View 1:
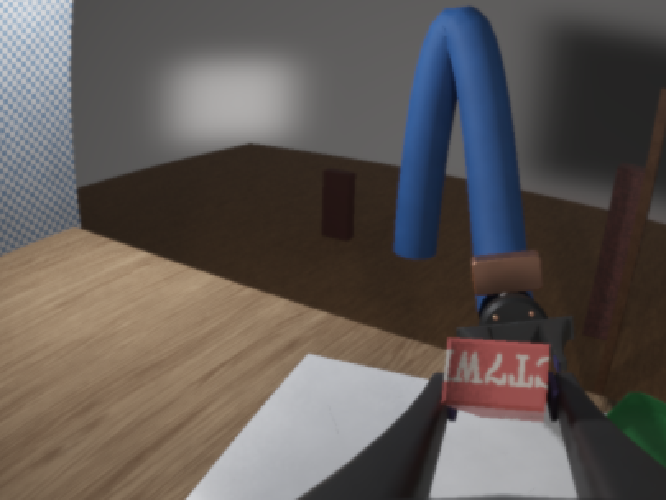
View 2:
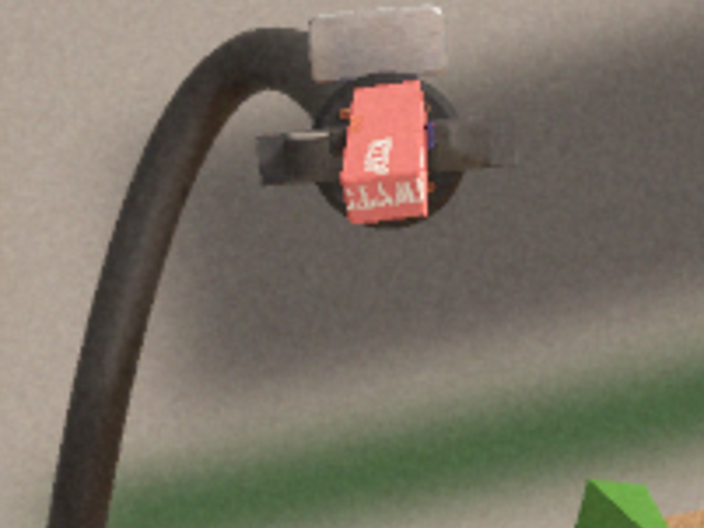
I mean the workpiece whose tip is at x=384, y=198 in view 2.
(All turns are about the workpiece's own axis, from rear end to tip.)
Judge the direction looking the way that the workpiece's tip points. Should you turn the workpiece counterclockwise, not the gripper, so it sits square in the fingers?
Yes
